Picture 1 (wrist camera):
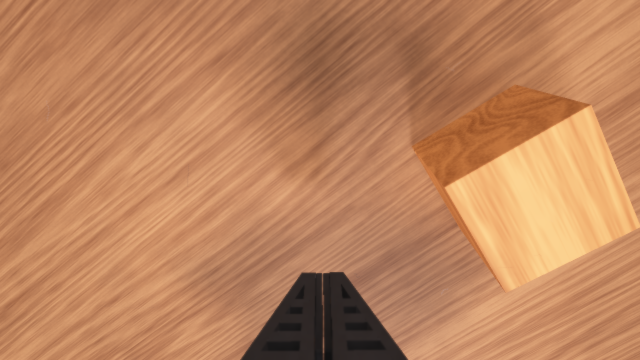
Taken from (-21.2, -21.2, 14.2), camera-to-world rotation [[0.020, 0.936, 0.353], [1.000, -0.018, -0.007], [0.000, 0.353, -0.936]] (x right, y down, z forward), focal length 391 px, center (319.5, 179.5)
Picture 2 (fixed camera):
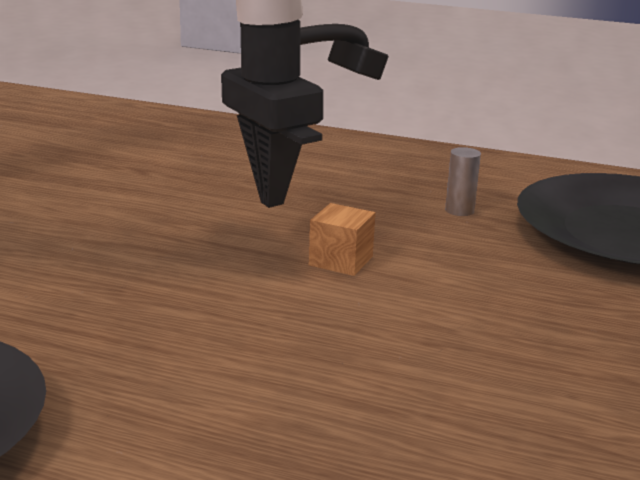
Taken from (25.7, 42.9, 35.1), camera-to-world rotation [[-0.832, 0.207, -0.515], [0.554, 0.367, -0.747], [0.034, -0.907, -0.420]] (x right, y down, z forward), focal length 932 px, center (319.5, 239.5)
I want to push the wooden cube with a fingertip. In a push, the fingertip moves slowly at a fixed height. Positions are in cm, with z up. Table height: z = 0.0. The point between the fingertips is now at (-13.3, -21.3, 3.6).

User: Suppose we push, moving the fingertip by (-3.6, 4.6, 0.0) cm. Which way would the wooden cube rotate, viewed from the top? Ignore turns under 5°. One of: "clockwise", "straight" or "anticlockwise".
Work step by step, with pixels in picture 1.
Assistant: The push goes from (322, 291) to (477, 186).
In picture 1, it goes mostly right.
The center of mass is at (510, 181). Projected to the push's height, it's at (534, 199).
The push's line passes above the center of mass.
Pushing right, above the center of mass, turns it clockwise.
Answer: clockwise
